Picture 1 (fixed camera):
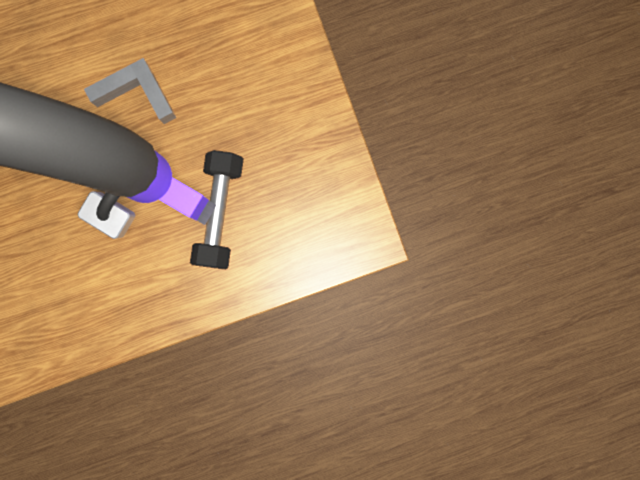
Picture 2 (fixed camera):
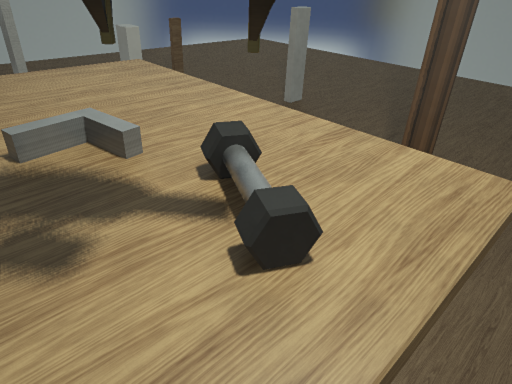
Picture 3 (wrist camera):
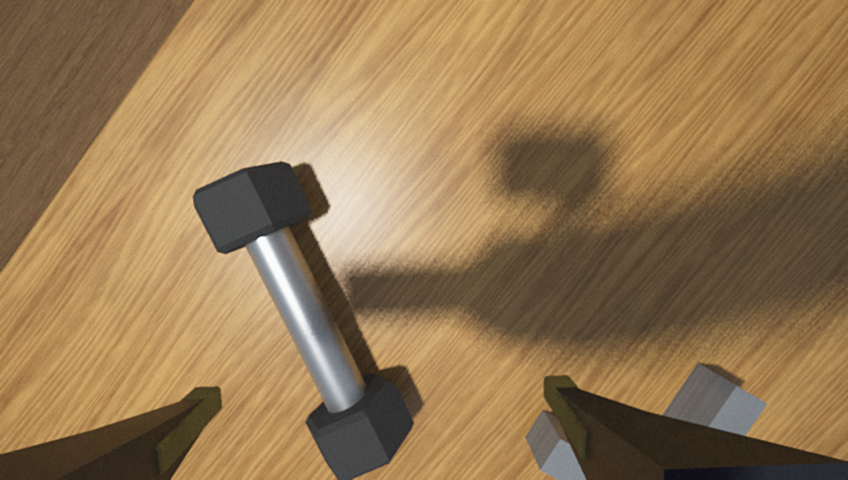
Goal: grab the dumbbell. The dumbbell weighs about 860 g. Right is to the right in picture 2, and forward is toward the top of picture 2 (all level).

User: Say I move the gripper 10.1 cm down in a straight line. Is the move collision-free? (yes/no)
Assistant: no
